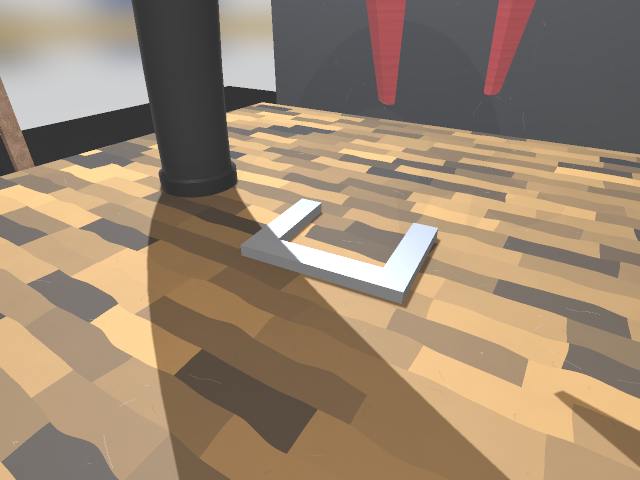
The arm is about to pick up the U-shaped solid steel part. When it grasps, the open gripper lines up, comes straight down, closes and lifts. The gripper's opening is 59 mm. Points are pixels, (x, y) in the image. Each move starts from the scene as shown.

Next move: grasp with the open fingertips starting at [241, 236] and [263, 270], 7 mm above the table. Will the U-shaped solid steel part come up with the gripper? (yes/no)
no

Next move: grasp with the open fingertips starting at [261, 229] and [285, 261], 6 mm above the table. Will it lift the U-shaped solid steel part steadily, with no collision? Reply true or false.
false
